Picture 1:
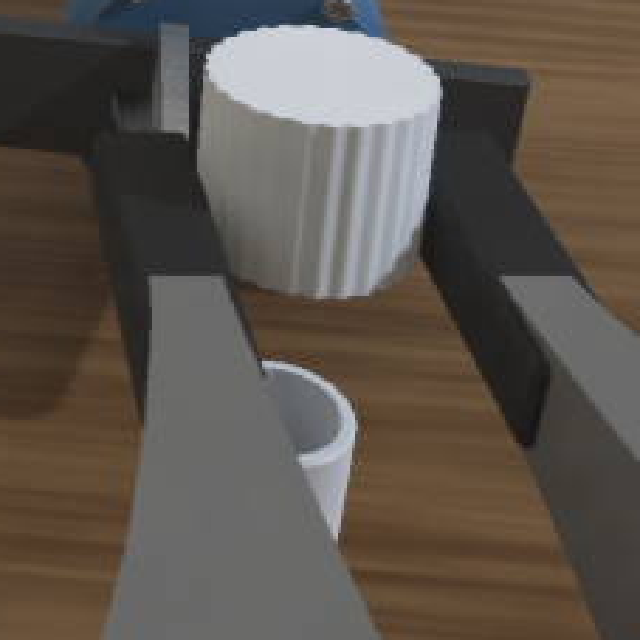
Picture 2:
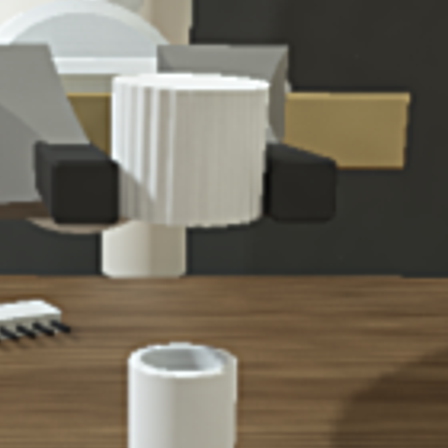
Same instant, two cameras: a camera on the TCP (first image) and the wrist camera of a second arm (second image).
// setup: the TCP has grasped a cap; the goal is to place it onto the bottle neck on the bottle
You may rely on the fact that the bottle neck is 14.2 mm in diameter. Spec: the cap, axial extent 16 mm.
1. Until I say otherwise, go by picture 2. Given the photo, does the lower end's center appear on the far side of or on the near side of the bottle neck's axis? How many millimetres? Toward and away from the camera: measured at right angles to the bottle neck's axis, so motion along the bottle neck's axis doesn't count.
Far side, 0.2 mm
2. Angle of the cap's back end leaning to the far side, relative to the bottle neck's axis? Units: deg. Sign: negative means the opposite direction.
-3
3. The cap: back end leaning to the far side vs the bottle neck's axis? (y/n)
No
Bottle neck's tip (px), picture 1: (276, 409)
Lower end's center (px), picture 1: (303, 235)
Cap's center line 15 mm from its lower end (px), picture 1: (320, 79)
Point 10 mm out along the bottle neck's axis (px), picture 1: (289, 322)
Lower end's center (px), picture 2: (185, 209)
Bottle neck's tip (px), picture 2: (183, 358)
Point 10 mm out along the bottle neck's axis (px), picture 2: (185, 284)
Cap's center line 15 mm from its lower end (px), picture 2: (190, 86)
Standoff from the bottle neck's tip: 19.5 mm
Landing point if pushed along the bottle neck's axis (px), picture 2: (182, 358)
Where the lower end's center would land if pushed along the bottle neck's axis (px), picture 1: (278, 411)
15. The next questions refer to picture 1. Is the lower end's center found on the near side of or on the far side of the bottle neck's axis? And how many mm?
Near side, 0.2 mm
